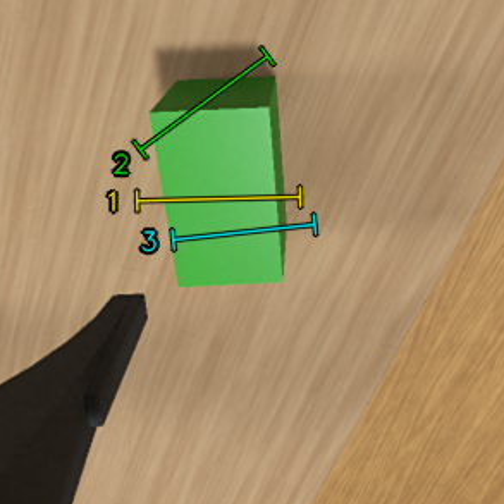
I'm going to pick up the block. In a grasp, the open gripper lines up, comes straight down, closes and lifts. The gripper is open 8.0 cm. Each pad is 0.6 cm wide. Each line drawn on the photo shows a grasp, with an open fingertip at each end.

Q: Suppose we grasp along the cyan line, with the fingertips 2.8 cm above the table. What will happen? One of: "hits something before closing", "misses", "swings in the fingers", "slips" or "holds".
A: holds
